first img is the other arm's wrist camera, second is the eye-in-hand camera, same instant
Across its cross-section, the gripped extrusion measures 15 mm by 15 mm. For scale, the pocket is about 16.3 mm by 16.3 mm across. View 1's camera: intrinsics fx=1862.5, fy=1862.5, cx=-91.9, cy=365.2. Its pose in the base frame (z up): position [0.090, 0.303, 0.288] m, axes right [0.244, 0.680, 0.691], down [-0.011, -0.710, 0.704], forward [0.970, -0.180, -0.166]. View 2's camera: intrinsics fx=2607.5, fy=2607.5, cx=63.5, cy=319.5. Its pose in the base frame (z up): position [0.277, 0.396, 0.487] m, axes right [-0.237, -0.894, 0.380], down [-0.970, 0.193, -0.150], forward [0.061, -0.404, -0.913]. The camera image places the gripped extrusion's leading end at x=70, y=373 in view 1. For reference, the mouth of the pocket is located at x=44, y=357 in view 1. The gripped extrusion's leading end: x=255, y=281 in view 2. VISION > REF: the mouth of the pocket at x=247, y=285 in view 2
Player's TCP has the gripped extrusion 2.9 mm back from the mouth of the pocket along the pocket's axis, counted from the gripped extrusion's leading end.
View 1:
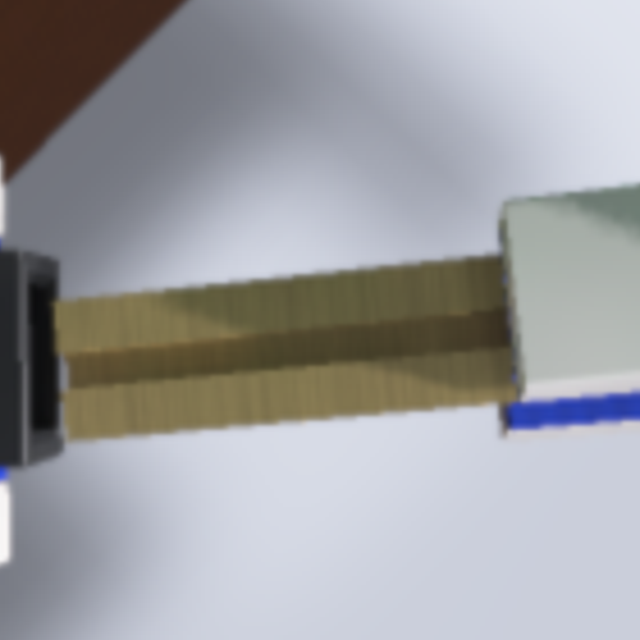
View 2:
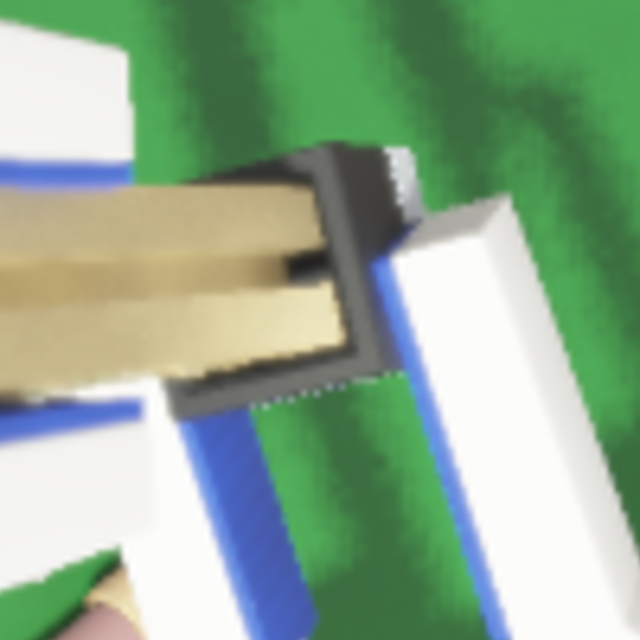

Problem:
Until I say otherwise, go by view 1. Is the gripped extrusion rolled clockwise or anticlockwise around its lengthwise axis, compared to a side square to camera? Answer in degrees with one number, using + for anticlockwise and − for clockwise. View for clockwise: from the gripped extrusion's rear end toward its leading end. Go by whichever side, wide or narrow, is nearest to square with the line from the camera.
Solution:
-2
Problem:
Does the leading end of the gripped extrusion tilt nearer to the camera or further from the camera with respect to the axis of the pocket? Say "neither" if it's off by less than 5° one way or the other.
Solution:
neither
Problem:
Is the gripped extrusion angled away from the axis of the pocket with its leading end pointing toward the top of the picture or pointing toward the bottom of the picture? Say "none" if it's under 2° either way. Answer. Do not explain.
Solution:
Down
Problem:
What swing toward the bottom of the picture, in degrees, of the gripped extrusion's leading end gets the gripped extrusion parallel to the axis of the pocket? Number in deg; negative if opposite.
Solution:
-4
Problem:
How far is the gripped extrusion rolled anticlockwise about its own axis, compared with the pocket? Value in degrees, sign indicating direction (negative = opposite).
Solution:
-2
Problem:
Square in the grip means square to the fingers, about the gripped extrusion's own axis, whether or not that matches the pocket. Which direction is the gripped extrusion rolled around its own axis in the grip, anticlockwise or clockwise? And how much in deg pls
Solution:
Anticlockwise, 8°
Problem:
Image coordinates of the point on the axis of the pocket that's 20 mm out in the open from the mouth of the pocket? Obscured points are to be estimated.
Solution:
x=229, y=353
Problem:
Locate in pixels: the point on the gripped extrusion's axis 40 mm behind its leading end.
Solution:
x=449, y=336
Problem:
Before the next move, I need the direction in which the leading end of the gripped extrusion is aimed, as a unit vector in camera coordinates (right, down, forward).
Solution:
[-0.97, 0.10, 0.23]
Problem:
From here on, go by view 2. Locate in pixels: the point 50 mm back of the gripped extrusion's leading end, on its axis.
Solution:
x=11, y=298
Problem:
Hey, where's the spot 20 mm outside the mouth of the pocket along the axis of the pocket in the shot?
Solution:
x=177, y=290
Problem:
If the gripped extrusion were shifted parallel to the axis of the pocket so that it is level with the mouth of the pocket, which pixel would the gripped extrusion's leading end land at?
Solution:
x=264, y=281
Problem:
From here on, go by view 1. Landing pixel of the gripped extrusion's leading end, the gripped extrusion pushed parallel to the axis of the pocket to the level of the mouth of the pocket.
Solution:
x=44, y=373
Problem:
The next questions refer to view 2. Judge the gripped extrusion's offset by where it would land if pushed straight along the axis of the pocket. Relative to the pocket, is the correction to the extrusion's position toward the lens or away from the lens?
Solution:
Away from the lens
